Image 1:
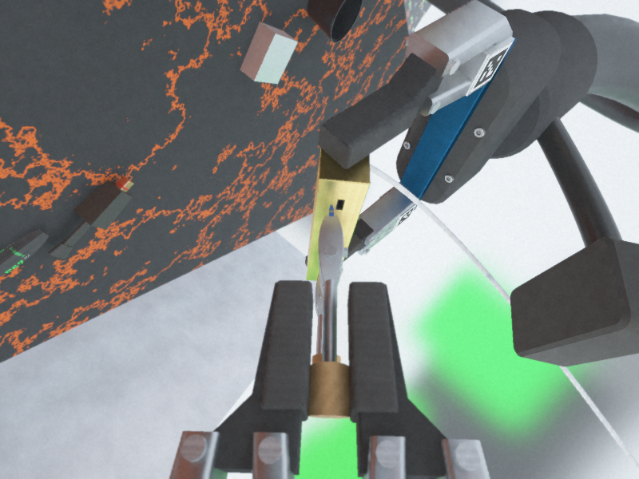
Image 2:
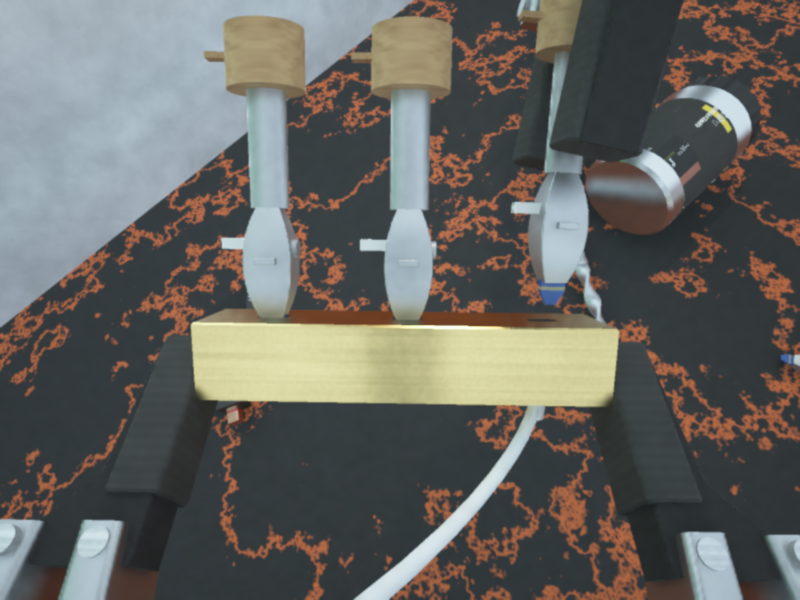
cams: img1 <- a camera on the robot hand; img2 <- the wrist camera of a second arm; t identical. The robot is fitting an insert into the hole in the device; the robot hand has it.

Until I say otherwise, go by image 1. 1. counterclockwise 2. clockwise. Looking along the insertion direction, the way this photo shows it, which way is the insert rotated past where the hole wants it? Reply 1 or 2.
1
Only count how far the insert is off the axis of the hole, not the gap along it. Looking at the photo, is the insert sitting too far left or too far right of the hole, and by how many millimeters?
Too far left, 2.9 mm
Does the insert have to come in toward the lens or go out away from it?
out
